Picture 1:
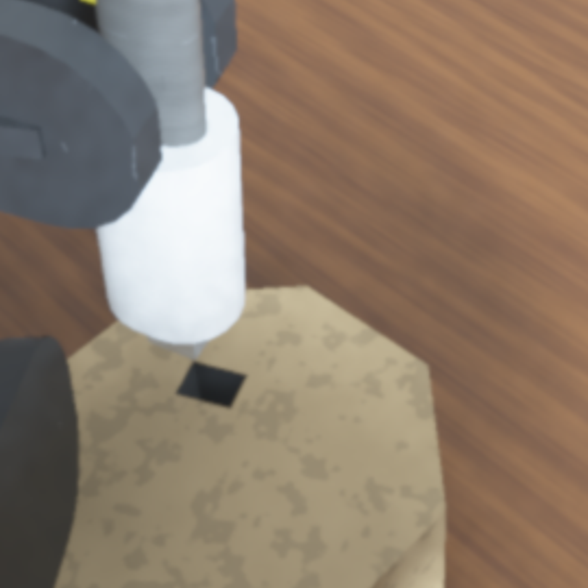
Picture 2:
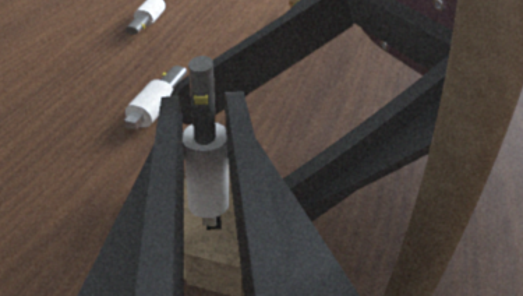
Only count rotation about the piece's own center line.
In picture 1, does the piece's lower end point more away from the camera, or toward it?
Away
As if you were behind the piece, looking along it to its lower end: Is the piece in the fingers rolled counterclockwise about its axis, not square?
No
